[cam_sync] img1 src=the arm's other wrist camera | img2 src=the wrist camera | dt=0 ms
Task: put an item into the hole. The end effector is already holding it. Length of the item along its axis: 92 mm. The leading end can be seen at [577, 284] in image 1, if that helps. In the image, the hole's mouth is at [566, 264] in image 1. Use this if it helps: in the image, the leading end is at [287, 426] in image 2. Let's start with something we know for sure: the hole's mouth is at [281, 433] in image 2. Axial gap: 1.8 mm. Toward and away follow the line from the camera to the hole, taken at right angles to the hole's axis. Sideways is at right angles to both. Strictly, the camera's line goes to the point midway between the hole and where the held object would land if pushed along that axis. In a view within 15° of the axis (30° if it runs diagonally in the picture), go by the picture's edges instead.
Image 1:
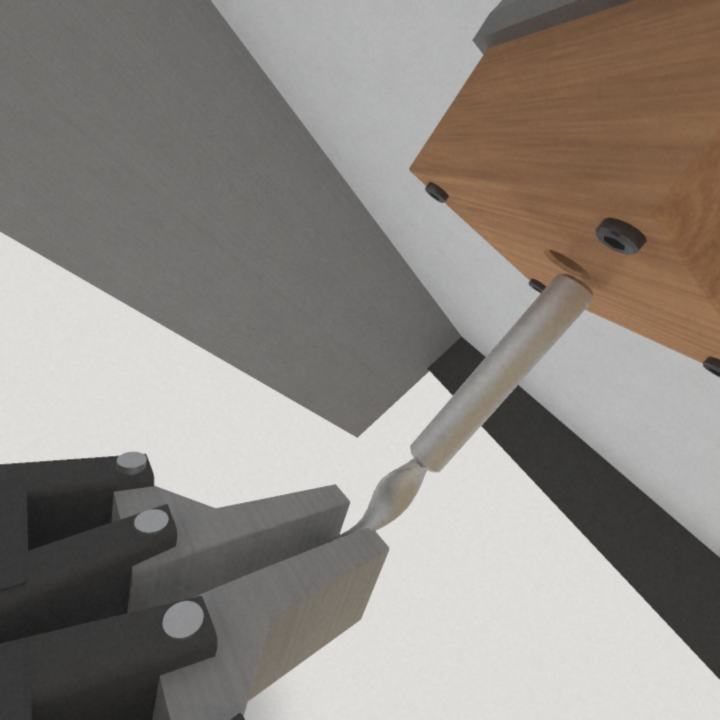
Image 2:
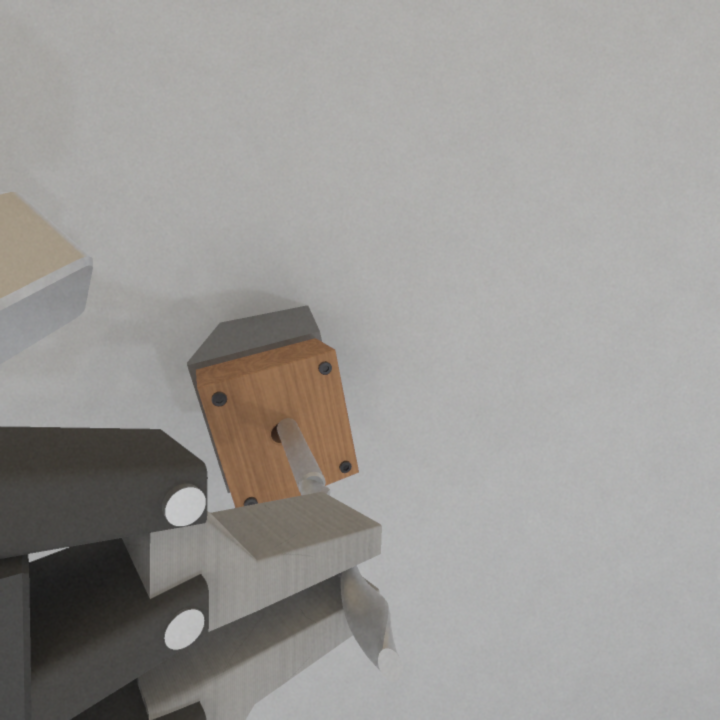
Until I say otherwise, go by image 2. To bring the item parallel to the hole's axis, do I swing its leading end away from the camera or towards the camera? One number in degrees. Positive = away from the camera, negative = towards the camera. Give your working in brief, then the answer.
If it were straight, the item would be seen about 26° from end-on
It's seen about 24° from end-on
Its rear end leans 26 - 24 = 2° towards the camera, so its leading end points away from the camera
Answer: -2
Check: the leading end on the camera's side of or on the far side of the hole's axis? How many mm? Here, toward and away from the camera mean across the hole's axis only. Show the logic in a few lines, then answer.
Image 2: leading end at [287, 426], hole at [281, 433]
Image 1: leading end at [577, 284], hole at [566, 264]
Let g be the gap along the axis, d the offset away from image 2's camera, and s the offset to the right in image 2
s ≈ 2.8 mm
In image 2 it looks -1.2 mm out along the axis: 0.44 g + 0.9 d - 0.02 s = -1.2
In image 1 it looks 1.7 mm out along the axis: 0.98 g + 0.19 d + 0.12 s = 1.7
Solving: g = 1.8 mm, d = -2.2 mm
Answer: Camera's side, 2.2 mm
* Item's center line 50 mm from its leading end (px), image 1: [394, 492]
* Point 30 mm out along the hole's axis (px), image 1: [457, 398]
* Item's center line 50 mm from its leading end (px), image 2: [320, 503]
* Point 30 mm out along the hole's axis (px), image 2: [303, 473]
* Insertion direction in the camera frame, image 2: [-0.39, -0.22, 0.89]
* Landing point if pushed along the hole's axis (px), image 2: [285, 425]
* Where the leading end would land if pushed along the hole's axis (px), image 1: [584, 275]
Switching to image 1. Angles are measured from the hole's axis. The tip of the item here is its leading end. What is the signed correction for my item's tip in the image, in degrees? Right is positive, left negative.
-2°
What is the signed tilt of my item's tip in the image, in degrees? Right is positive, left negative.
2°
